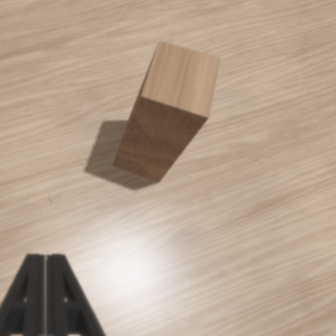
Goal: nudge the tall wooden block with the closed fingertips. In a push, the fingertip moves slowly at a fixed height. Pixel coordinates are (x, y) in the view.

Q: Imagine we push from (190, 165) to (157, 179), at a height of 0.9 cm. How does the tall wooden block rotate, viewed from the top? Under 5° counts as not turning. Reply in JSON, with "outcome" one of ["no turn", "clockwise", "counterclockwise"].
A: {"outcome": "clockwise"}
